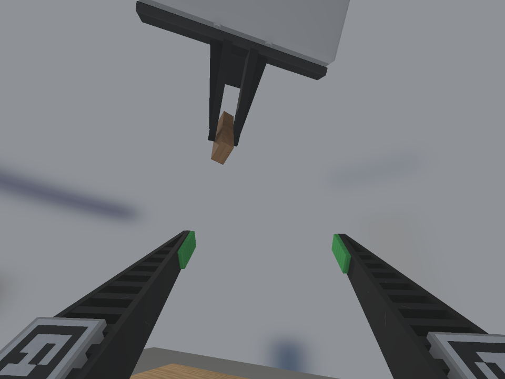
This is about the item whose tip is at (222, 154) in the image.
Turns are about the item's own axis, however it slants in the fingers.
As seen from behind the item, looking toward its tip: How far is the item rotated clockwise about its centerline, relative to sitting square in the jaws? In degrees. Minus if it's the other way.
-16
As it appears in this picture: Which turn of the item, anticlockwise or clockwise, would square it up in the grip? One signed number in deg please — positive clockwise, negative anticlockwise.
-16
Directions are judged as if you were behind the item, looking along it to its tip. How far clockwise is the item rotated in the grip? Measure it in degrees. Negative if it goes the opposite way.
-16
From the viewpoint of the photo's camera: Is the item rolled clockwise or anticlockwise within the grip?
Clockwise
